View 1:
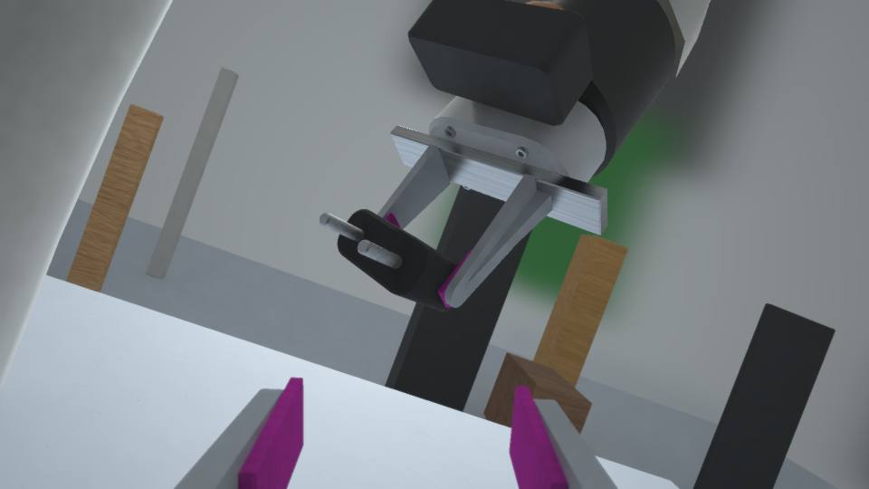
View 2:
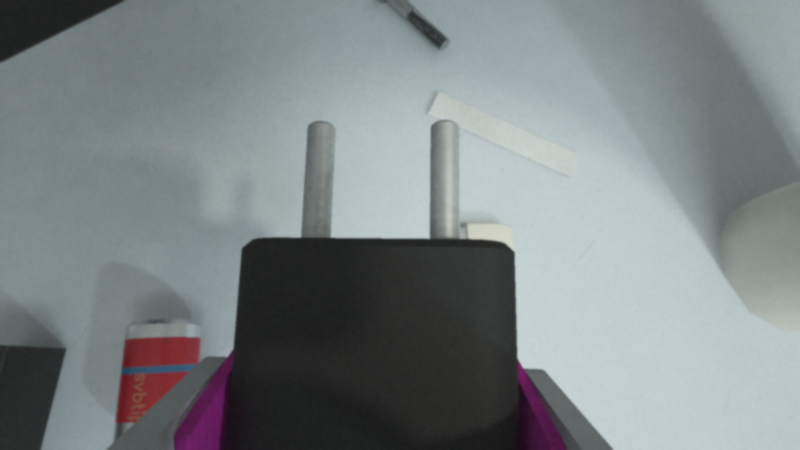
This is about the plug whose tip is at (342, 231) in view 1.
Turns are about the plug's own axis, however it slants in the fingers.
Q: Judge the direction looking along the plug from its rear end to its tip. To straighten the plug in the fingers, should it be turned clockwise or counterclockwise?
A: clockwise
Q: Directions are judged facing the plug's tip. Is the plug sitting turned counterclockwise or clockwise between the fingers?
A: clockwise
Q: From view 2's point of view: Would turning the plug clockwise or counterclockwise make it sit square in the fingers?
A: clockwise
